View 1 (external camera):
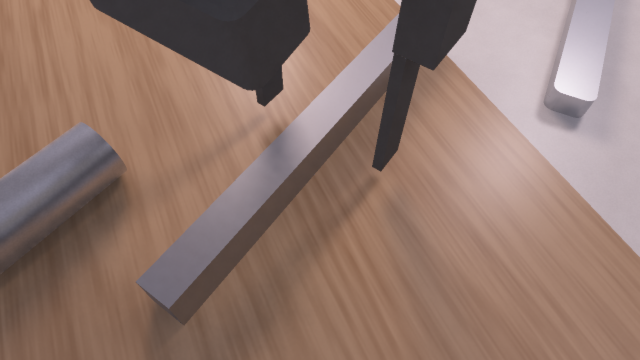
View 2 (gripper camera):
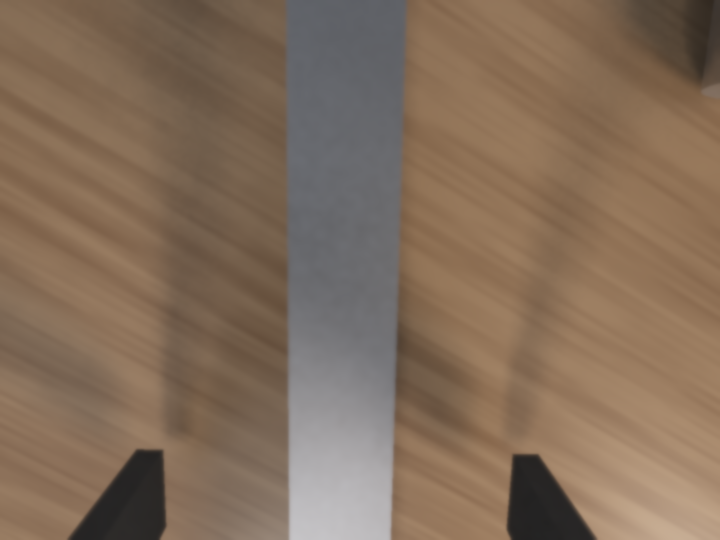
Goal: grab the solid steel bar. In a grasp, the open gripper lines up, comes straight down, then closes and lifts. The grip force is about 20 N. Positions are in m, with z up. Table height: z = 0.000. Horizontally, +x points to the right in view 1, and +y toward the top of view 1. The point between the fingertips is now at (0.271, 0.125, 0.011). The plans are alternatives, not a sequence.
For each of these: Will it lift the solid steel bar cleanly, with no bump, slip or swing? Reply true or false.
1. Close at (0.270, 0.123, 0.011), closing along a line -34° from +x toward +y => true
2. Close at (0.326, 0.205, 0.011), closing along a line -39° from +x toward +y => false
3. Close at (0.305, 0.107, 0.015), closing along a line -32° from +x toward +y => false
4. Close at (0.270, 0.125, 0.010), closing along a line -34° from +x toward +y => true
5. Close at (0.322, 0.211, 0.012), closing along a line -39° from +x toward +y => false
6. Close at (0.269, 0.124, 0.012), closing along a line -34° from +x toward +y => true
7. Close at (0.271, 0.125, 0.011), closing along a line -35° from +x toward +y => true
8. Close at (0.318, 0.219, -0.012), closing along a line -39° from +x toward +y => false
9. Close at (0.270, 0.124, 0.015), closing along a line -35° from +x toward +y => true
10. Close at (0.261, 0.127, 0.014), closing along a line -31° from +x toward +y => true
